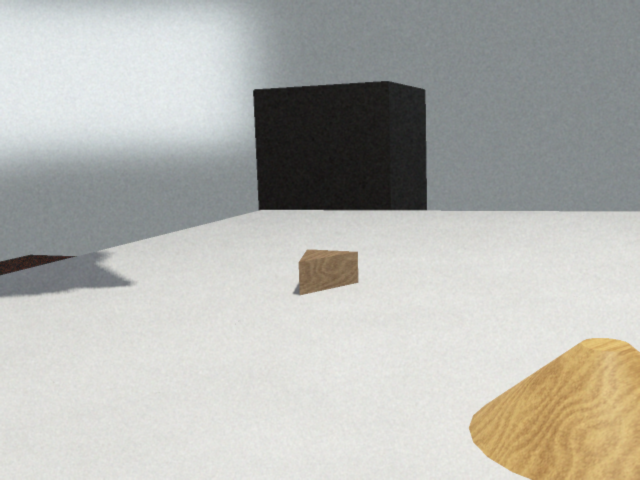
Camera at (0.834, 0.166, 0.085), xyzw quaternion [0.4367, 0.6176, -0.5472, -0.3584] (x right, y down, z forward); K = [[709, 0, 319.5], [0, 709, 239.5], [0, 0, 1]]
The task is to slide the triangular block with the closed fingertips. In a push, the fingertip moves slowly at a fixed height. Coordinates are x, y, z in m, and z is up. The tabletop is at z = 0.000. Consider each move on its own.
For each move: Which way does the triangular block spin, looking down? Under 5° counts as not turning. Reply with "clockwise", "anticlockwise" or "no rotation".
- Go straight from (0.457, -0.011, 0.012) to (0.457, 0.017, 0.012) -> clockwise
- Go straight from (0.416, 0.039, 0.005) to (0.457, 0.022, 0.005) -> no rotation
